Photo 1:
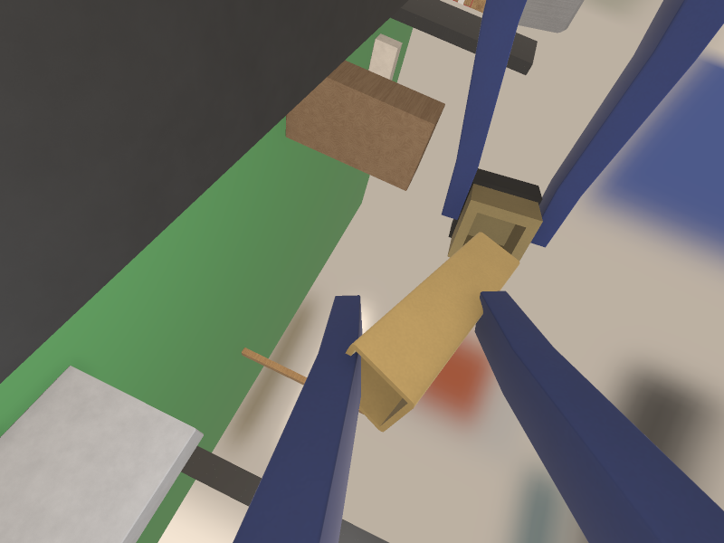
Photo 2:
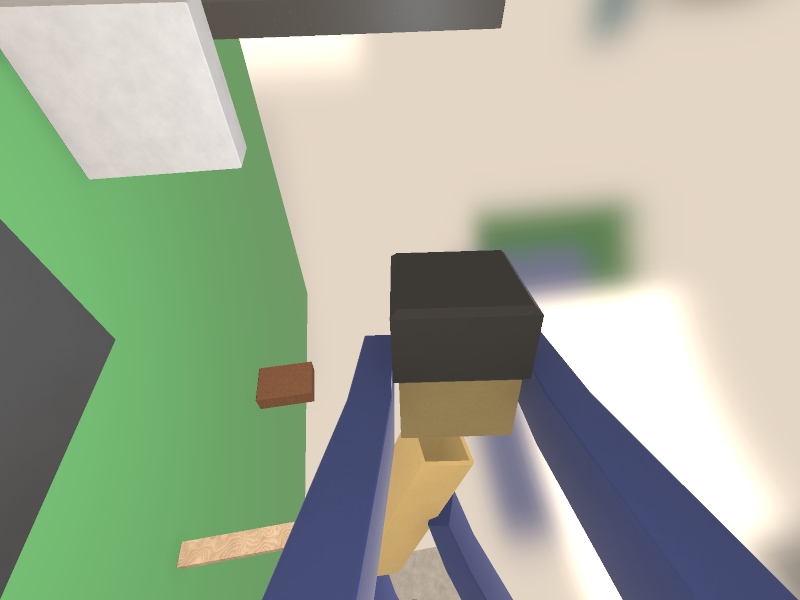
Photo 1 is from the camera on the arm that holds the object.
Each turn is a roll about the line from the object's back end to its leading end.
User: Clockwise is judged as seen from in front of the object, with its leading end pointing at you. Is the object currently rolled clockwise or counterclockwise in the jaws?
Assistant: Counterclockwise
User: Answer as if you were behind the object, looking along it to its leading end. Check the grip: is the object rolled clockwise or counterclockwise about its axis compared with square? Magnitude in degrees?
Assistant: Clockwise, 29°
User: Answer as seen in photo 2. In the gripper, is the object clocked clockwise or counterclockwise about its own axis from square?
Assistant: Counterclockwise
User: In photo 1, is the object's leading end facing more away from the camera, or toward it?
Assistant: Away
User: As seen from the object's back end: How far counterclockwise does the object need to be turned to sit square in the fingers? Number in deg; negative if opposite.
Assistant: 29
